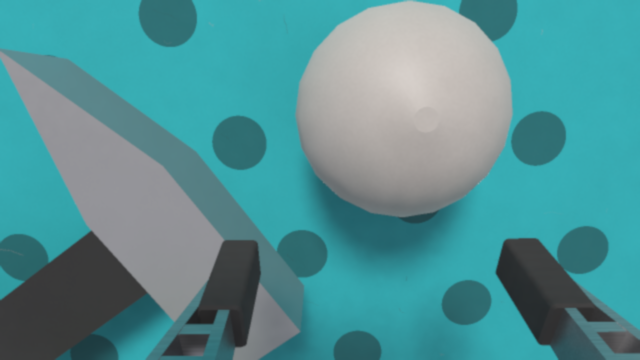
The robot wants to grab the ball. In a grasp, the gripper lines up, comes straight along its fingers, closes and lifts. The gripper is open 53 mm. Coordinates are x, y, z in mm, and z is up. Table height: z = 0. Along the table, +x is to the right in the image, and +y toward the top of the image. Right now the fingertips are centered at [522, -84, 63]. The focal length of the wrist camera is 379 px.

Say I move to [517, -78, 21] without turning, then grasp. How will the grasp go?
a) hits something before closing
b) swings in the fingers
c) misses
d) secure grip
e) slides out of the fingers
a

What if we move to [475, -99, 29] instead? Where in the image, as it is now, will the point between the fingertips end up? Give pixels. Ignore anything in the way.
[211, 255]

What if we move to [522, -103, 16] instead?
[357, 252]
